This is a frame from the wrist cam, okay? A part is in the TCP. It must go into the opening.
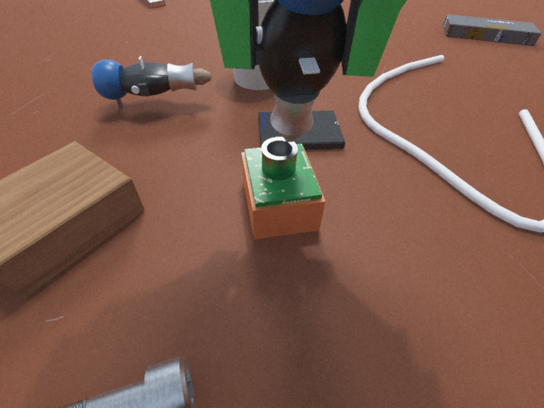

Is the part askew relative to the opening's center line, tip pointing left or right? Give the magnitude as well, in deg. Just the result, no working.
2.2° left

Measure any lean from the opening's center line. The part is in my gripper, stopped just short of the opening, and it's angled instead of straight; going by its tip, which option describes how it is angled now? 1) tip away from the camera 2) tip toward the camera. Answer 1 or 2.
1

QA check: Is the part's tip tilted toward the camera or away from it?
The tip is tilted 9.3° away from the camera.

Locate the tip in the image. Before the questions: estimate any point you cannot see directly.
(289, 138)

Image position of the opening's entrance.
(279, 148)

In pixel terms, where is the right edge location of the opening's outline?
(292, 148)

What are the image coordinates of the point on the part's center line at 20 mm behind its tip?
(295, 93)

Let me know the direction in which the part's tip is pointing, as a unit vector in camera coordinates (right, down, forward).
[-0.05, 0.54, 0.84]

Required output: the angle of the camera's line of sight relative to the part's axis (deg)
44.4

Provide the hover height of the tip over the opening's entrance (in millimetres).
3.2

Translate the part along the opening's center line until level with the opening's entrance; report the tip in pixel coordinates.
(288, 145)
